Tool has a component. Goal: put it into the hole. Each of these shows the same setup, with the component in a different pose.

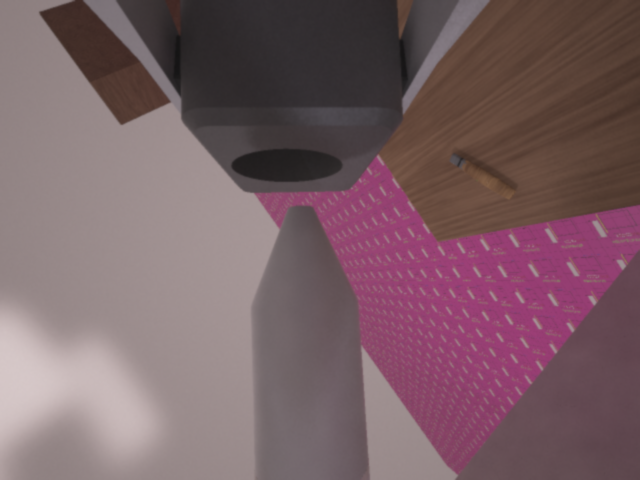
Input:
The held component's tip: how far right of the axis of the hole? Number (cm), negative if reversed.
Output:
0.32
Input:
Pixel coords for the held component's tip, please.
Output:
(300, 208)
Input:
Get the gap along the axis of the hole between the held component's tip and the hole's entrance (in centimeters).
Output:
1.08 cm

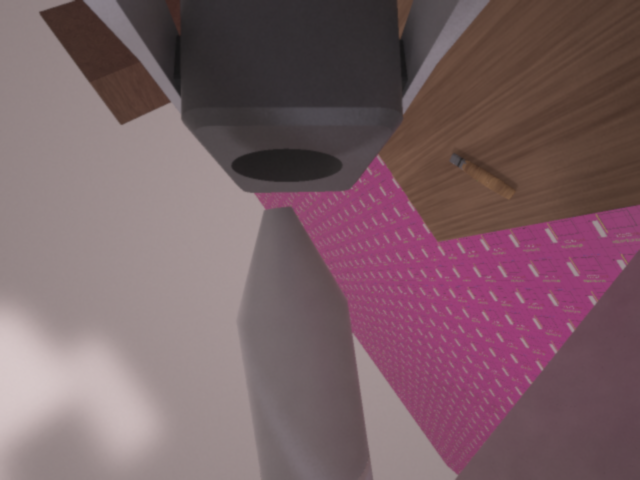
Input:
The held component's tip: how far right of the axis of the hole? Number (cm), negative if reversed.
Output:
-0.30
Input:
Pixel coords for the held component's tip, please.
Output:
(277, 208)
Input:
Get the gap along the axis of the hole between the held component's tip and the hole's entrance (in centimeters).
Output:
1.19 cm
